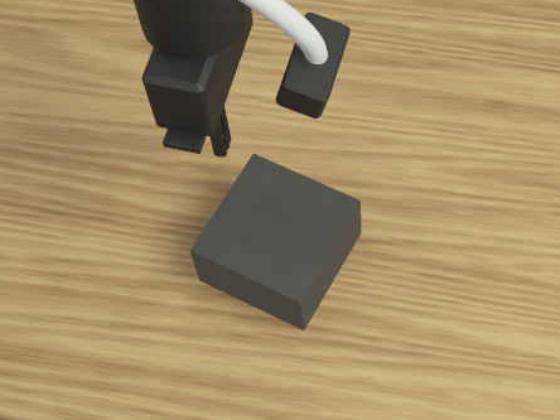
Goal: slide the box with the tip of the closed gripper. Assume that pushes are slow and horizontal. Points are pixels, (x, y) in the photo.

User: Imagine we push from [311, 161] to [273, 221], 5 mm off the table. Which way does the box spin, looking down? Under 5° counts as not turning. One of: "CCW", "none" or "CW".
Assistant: CCW
